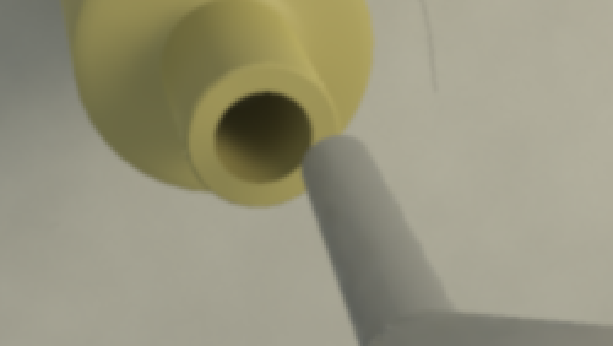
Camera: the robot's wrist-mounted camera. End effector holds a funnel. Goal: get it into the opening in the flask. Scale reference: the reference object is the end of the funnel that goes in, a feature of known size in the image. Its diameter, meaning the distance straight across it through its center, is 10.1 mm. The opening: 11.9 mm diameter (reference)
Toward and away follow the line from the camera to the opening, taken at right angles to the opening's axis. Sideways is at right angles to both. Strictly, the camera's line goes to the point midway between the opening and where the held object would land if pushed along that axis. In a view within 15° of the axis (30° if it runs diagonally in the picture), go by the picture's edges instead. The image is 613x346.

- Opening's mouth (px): (263, 138)
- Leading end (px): (336, 166)
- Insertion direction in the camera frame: [-0.27, -0.44, 0.86]
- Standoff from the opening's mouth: 14.0 mm
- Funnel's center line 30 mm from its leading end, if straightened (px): (404, 294)
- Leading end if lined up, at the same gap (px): (285, 186)
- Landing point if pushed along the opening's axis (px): (311, 119)
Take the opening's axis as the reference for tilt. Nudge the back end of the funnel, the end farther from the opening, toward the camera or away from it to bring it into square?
Toward the camera
